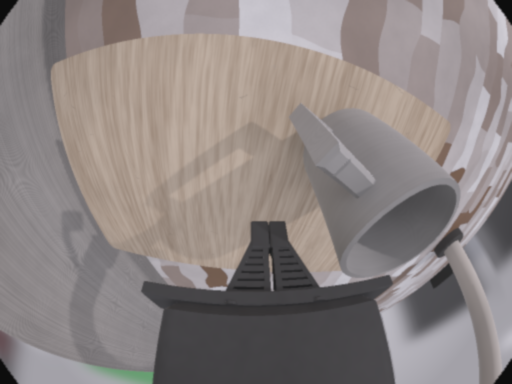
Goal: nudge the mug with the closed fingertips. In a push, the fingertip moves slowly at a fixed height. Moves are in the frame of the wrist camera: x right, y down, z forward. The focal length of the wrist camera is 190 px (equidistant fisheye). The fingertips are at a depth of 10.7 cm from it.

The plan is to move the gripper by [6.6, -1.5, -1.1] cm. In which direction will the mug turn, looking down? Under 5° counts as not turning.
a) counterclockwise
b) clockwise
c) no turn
c
